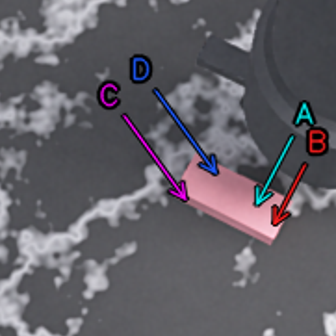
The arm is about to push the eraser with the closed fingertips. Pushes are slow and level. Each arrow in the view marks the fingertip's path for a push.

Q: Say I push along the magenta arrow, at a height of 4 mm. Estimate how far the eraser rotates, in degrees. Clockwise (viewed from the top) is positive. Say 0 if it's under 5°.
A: -10
